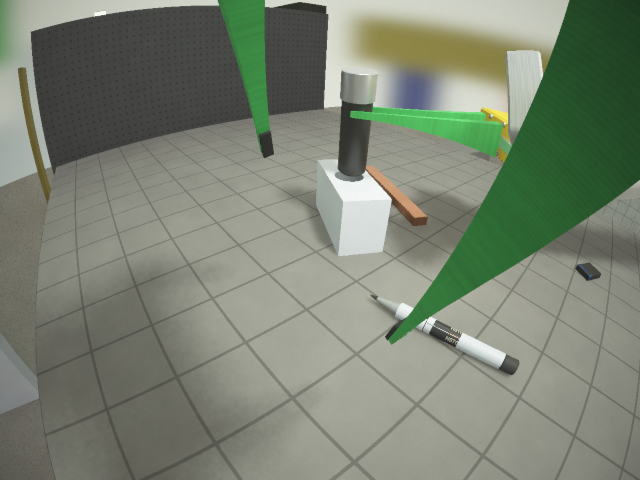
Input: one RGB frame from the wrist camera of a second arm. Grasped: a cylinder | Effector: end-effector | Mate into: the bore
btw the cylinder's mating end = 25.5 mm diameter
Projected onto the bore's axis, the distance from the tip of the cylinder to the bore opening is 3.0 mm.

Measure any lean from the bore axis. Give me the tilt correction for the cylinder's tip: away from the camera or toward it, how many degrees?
Toward the camera, 9°

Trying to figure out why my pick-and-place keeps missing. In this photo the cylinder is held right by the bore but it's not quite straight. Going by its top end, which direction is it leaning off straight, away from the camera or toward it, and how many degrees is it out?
Toward the camera, 9°

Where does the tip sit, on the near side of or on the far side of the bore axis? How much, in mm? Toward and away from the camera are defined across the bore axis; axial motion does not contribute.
Can't tell exactly from this view: probably between 1.0 mm to the far side and 12.0 mm to the far side. A closer look or another angle would help.

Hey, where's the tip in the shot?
[351, 170]

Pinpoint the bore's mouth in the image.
[349, 176]

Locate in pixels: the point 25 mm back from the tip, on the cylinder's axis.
[353, 145]

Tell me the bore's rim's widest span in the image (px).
29 px

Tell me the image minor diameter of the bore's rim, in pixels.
11 px

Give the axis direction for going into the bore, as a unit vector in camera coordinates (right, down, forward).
[-0.04, 0.83, 0.55]

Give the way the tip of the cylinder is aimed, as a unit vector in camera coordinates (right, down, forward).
[-0.02, 0.73, 0.68]

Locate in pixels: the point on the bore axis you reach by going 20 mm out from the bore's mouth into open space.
[351, 154]

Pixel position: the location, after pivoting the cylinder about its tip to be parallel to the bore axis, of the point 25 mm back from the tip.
[353, 144]

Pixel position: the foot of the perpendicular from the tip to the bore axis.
[349, 173]
